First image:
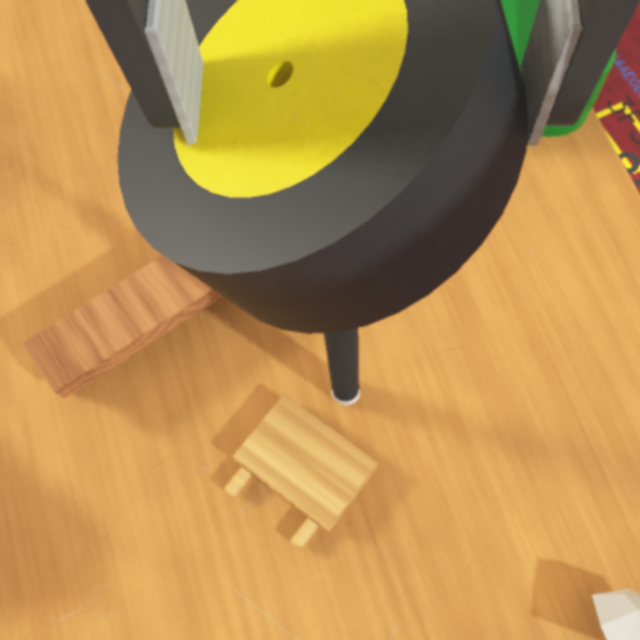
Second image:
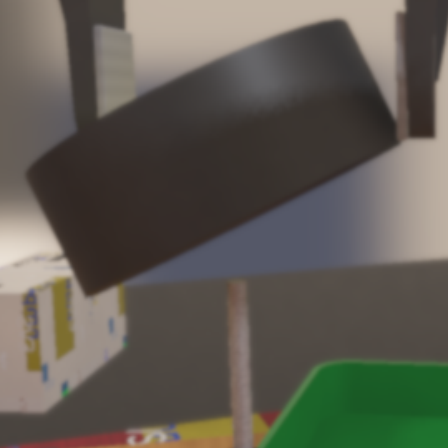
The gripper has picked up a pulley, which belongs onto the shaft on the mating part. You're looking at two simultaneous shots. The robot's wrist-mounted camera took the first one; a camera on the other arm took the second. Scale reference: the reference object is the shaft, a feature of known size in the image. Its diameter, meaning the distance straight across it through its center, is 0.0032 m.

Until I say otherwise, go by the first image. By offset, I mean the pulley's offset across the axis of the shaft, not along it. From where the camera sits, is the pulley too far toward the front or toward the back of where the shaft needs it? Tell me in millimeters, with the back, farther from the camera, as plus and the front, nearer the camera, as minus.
-6.8 mm
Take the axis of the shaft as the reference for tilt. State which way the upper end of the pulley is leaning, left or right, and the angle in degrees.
Left, 24.7 degrees
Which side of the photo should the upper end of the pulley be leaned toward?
The right.
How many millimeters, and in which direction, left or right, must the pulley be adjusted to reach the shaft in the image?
3.4 mm, left
